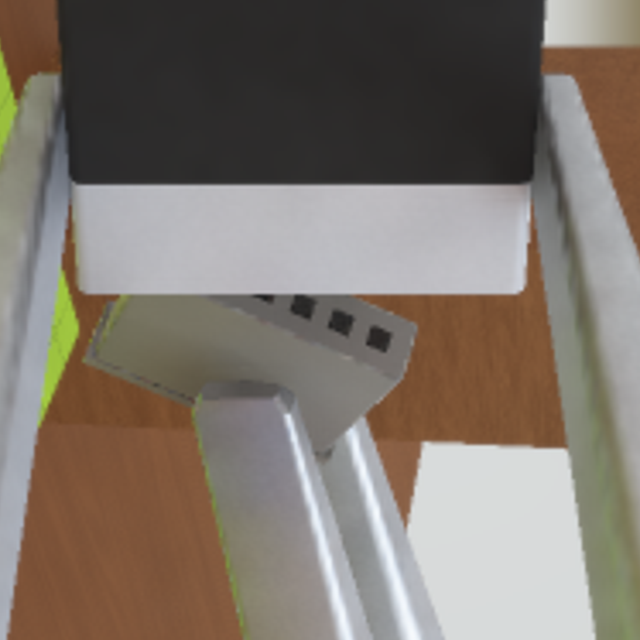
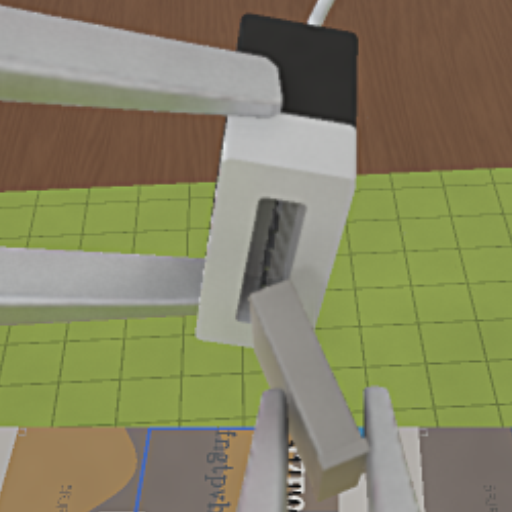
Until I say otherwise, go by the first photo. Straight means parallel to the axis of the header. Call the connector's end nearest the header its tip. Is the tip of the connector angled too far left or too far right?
Too far right
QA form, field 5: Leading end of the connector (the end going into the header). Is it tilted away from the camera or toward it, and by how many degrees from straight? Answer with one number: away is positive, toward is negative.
-30°
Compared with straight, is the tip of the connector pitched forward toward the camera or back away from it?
The tip is pitched forward toward the camera.
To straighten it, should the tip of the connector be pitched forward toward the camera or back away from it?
The tip should be pitched back away from the camera.
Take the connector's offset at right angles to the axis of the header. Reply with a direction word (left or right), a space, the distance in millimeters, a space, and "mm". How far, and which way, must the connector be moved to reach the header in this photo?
right 2 mm
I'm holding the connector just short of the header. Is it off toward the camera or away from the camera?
It's off away from the camera.
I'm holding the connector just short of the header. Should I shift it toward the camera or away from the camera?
I should shift it toward the camera.
